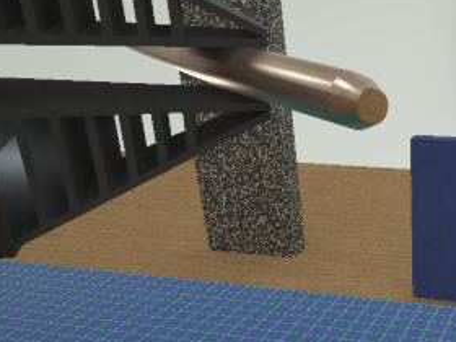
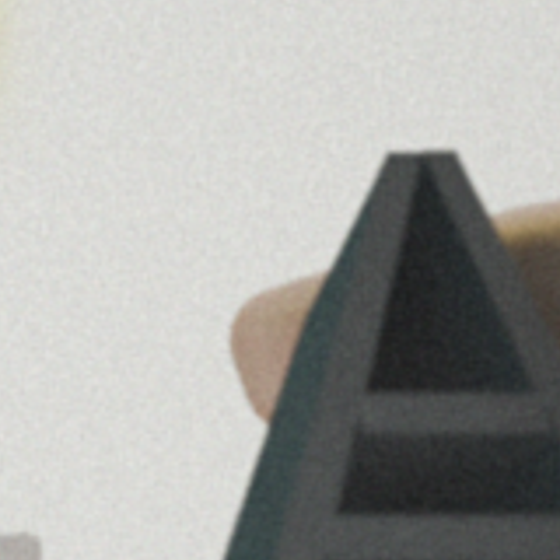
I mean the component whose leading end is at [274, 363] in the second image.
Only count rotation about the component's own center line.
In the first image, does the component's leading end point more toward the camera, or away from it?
toward

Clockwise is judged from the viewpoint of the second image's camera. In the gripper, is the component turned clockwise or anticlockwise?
anticlockwise
